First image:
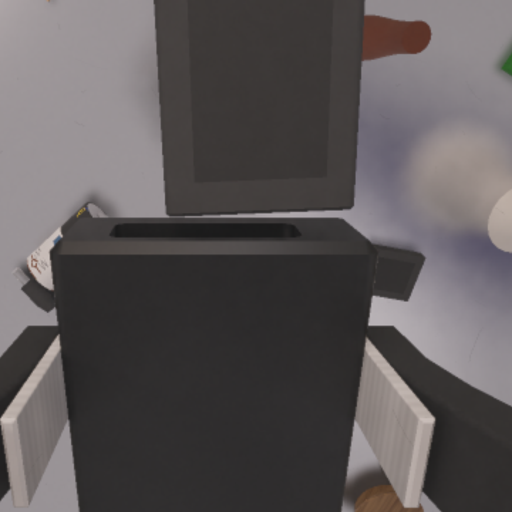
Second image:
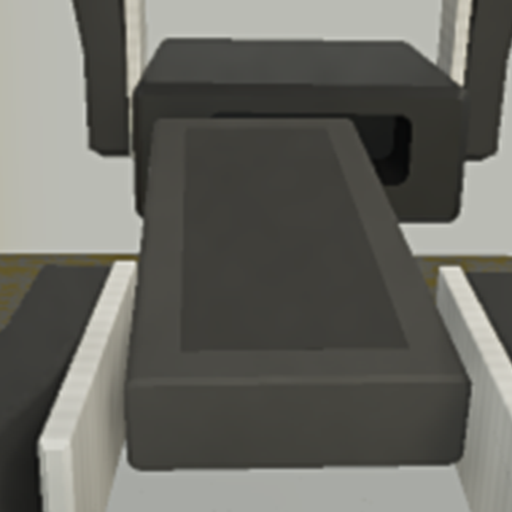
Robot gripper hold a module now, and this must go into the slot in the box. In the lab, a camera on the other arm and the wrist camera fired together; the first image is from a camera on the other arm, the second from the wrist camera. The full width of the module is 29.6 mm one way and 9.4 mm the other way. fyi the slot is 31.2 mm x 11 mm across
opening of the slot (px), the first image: (205, 230)
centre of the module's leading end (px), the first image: (257, 211)
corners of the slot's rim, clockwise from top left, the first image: (116, 223), (293, 223), (304, 237), (107, 237)
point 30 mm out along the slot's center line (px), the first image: (206, 21)
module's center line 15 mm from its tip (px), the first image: (257, 111)
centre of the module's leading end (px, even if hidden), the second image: (253, 148)
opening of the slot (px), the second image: (309, 149)
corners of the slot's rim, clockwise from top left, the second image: (206, 111), (413, 114), (408, 186), (207, 183)
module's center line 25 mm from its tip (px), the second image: (263, 210)
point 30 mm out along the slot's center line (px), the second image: (324, 201)
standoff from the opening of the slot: 3.2 mm
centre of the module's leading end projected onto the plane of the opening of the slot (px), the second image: (253, 144)
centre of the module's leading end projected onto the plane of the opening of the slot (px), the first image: (256, 231)

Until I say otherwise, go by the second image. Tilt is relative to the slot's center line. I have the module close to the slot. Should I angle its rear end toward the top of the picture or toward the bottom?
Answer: Top

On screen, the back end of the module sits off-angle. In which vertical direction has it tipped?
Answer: Down

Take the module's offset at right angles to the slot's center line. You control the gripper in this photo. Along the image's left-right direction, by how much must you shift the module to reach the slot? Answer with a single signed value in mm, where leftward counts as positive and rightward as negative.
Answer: -8.5 mm

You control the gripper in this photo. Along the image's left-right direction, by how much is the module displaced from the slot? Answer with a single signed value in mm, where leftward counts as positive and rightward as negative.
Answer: +8.5 mm

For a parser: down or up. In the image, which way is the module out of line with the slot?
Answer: up

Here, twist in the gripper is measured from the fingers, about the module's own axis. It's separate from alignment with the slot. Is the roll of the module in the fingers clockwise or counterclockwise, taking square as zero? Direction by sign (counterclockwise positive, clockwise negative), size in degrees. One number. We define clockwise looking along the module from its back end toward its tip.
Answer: 0

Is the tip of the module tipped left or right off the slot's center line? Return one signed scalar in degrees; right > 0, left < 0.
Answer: -2

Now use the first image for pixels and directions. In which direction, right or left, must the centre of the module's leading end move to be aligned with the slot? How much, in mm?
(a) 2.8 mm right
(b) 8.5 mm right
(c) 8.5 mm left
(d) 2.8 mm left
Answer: c

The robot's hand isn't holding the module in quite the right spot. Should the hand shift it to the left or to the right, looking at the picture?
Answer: It should shift it to the left.
